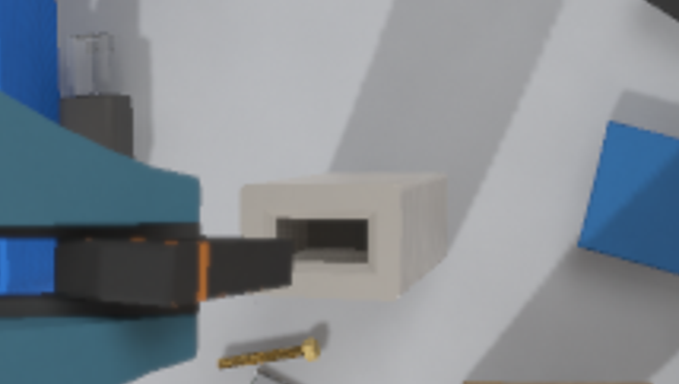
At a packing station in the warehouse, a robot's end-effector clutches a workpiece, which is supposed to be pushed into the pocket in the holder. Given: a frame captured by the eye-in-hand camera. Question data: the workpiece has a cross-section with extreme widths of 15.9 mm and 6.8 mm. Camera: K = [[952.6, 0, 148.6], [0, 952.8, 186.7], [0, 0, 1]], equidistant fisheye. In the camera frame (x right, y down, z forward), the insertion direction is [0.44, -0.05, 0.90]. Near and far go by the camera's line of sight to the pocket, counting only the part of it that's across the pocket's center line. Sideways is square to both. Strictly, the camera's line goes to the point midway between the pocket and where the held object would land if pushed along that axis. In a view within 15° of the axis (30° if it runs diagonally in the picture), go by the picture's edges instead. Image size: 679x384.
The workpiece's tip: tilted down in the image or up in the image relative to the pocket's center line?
Down
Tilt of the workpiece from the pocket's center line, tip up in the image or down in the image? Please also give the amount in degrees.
Down, 5°
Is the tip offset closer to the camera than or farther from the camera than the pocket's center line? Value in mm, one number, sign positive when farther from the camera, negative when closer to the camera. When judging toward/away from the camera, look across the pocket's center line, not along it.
4
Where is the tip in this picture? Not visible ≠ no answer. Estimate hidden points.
(244, 259)
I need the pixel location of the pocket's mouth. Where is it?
(318, 241)
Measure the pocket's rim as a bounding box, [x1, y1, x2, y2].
[272, 218, 365, 265]
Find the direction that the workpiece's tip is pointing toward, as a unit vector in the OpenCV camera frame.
[0.48, 0.03, 0.87]
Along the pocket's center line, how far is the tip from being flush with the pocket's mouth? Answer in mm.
24 mm
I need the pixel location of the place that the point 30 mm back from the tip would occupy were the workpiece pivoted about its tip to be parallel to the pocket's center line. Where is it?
(157, 289)
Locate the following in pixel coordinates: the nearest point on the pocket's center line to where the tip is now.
(274, 258)
